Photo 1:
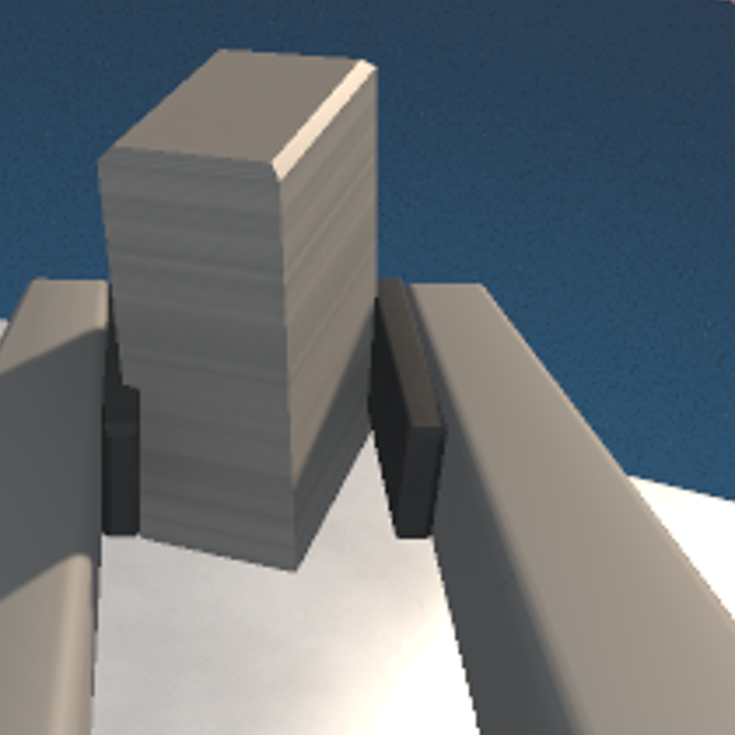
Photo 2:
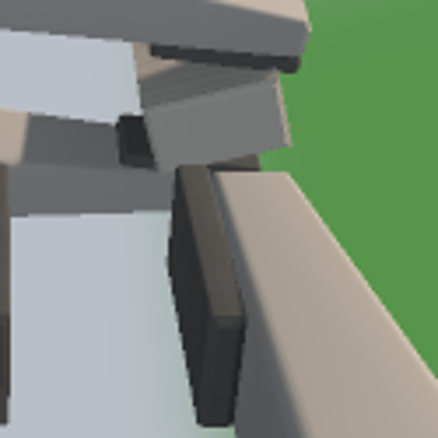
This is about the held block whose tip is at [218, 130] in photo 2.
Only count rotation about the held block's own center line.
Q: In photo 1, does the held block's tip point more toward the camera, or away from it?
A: away
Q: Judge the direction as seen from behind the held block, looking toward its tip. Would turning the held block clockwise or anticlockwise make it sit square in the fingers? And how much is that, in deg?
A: anticlockwise, 24 deg
